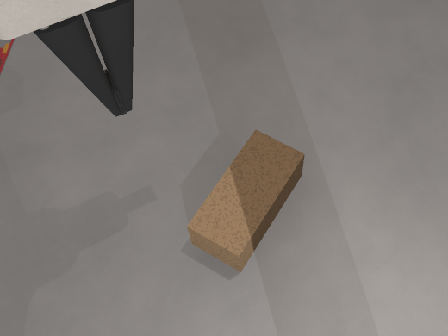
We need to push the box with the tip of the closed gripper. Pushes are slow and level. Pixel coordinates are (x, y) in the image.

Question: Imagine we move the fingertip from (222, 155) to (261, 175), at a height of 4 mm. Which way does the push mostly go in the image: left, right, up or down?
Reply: right

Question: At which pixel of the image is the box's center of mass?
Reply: (248, 199)

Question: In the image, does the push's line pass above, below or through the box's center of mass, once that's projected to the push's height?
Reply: Above it

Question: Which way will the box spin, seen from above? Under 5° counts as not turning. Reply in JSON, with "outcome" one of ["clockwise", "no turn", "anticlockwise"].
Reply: {"outcome": "clockwise"}
